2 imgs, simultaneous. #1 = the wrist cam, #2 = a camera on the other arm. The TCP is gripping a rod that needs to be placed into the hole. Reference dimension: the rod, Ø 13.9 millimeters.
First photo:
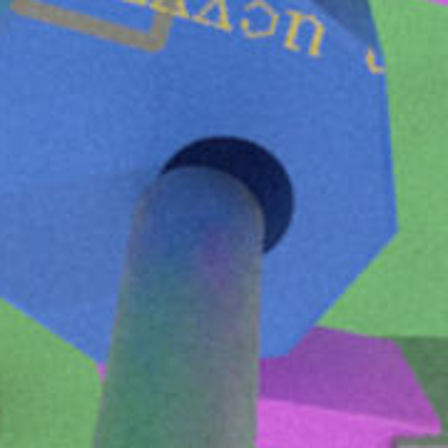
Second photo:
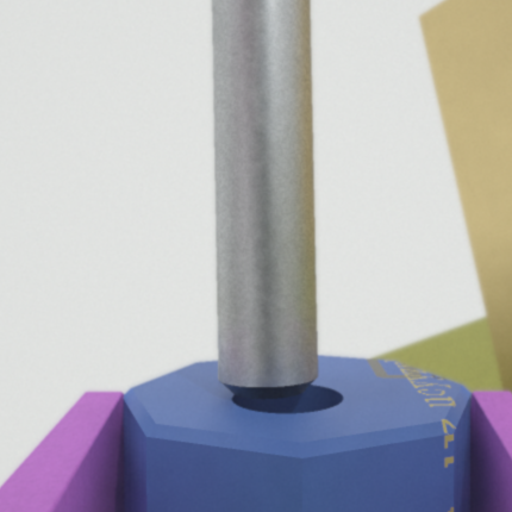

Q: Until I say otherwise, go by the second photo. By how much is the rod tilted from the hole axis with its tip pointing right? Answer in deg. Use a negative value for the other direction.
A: +1
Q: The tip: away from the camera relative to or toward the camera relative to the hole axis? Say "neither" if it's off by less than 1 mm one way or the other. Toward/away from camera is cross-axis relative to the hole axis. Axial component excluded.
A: Away
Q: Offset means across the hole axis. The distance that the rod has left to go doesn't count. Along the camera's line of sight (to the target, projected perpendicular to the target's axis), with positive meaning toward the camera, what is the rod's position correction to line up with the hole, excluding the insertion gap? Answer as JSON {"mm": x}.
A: {"mm": 2.1}
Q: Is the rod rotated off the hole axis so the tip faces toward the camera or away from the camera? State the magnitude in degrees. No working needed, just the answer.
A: Toward, 2°
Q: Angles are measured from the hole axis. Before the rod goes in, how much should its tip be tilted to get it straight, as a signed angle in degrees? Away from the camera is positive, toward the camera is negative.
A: +2°
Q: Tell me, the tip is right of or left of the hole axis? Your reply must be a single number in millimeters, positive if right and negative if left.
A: -2.6
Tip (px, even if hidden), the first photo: (198, 220)
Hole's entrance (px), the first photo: (224, 202)
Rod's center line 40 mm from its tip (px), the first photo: (179, 401)
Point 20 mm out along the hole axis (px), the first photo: (226, 281)
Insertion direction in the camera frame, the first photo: [-0.10, -0.51, 0.85]
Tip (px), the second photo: (268, 390)
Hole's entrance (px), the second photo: (287, 397)
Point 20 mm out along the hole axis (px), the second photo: (287, 250)
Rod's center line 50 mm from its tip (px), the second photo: (261, 33)
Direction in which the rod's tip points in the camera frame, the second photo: [0.02, 1.00, -0.02]
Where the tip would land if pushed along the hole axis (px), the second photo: (268, 393)
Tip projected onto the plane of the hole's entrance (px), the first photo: (198, 219)
